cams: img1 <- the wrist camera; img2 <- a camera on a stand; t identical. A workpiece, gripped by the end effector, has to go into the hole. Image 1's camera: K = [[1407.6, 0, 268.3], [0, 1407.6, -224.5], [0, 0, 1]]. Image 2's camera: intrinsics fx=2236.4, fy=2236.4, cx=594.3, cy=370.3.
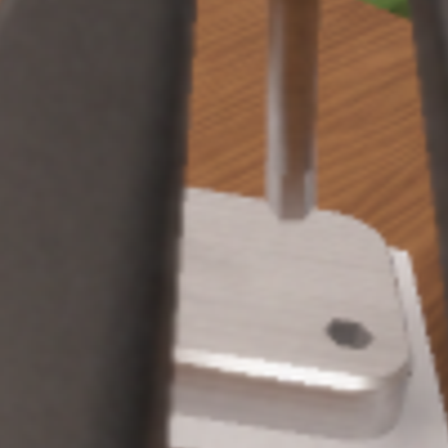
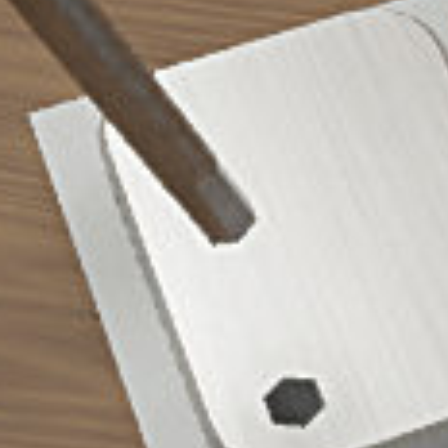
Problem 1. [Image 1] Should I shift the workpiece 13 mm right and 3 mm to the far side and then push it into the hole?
Not yet. Swing the workpiece's upper end 7.9° right and 20.0° to the far side, pivoting on its tip. Then make that move, and push it straight in.
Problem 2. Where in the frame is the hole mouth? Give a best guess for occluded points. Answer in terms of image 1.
(348, 334)
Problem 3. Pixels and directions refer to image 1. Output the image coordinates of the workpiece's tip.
(291, 207)
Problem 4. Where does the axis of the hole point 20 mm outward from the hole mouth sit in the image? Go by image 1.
(378, 215)
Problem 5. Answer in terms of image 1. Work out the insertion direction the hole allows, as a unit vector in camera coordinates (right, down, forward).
[-0.20, 0.95, 0.22]
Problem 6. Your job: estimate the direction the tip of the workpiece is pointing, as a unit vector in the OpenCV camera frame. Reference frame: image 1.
[0.00, 0.86, 0.52]
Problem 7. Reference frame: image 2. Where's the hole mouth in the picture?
(294, 401)
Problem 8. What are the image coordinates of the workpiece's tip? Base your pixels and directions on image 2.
(233, 226)
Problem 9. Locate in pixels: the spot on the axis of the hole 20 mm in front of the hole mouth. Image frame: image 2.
(273, 308)
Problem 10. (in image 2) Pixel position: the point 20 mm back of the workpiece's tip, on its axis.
(143, 113)
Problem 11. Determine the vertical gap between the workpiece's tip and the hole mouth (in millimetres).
19 mm
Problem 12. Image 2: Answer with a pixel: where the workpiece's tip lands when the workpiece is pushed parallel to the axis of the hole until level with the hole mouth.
(255, 318)
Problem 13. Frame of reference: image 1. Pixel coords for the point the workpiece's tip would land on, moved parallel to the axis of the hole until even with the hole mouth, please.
(264, 322)
